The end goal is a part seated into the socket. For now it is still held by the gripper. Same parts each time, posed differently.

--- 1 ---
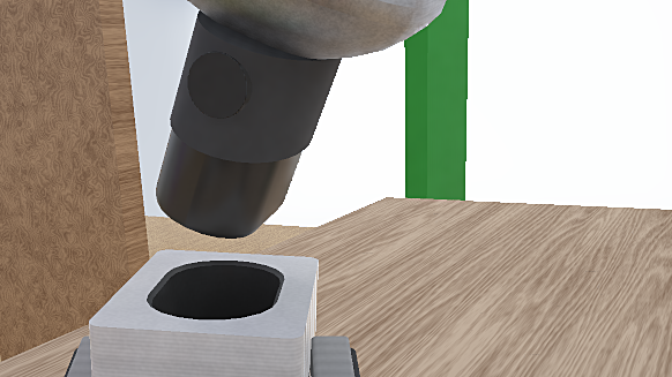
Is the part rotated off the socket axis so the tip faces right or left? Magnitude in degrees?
16 degrees left

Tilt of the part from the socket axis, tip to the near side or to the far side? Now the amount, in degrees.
15 degrees to the far side

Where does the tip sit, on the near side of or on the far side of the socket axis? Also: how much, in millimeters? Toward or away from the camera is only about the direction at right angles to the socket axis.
2 mm to the far side
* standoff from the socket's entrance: 15 mm

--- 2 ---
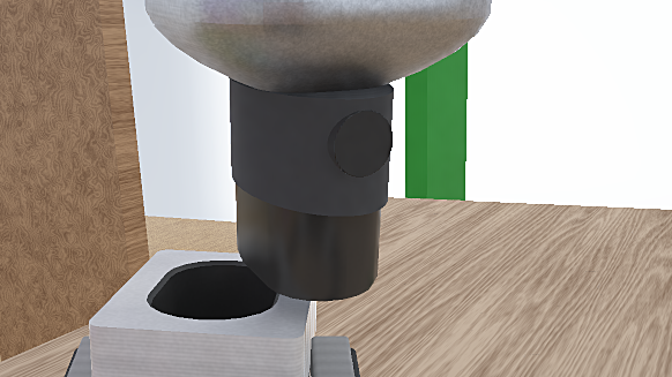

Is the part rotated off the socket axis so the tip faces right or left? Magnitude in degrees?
2 degrees right

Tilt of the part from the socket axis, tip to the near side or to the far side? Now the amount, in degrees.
5 degrees to the far side

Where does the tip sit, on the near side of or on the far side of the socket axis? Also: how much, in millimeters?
6 mm to the near side
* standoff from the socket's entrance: 6 mm

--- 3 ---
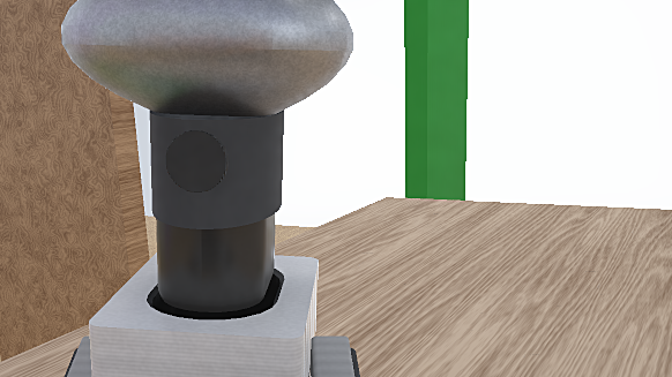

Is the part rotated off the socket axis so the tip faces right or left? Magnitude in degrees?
0 degrees

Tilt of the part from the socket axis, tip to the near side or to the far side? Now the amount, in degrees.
0 degrees

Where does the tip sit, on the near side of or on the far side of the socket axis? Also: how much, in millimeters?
0 mm
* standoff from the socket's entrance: 0 mm

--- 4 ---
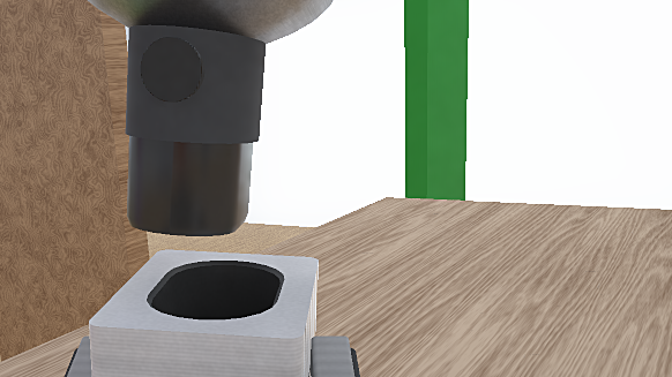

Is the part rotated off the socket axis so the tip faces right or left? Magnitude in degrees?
4 degrees left

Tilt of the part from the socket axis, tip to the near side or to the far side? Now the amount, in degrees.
4 degrees to the near side

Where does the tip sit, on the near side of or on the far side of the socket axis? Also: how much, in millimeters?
1 mm to the far side
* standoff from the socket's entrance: 12 mm

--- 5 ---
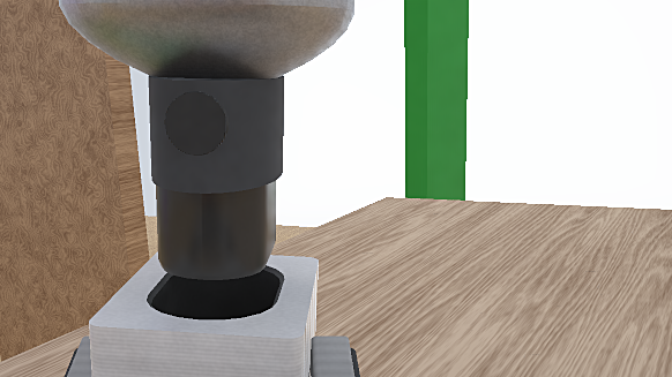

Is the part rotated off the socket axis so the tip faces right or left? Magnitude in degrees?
0 degrees

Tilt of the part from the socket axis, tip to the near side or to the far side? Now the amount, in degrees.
0 degrees

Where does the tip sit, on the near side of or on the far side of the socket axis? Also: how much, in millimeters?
0 mm
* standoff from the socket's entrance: 6 mm

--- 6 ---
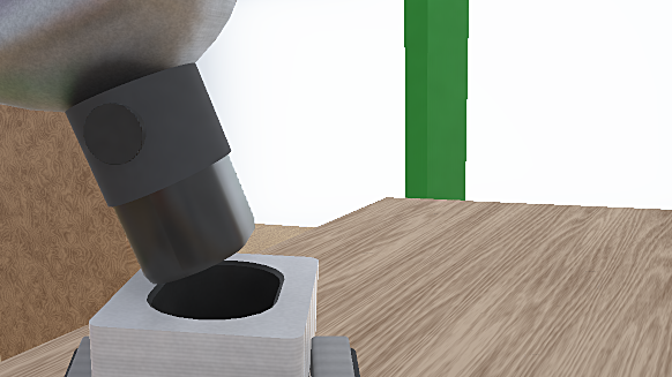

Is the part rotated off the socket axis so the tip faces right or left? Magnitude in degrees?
23 degrees right

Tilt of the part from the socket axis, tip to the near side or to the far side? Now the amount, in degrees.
4 degrees to the near side

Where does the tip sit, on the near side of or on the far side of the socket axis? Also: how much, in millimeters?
2 mm to the far side
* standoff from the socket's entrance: 6 mm

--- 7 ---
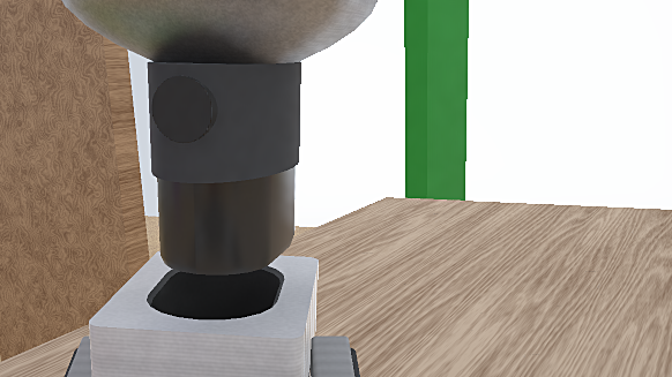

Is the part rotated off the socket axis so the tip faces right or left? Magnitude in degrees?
1 degree right

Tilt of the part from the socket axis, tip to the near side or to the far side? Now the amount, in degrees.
0 degrees

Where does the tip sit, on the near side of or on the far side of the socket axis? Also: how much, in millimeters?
5 mm to the near side
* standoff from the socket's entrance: 8 mm

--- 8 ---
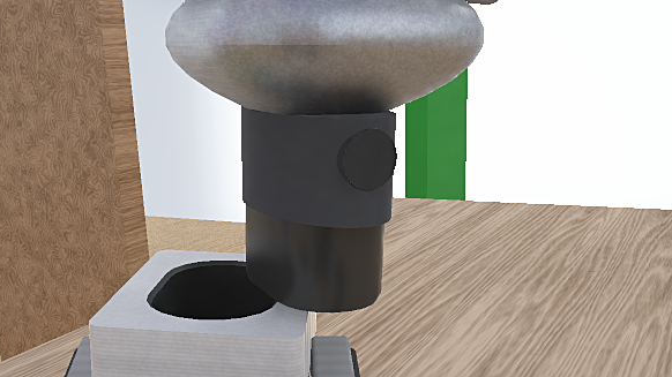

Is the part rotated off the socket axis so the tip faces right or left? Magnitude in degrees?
1 degree right

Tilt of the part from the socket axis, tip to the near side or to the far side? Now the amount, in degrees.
1 degree to the near side

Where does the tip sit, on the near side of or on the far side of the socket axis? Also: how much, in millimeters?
1 mm to the near side
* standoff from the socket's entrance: 1 mm
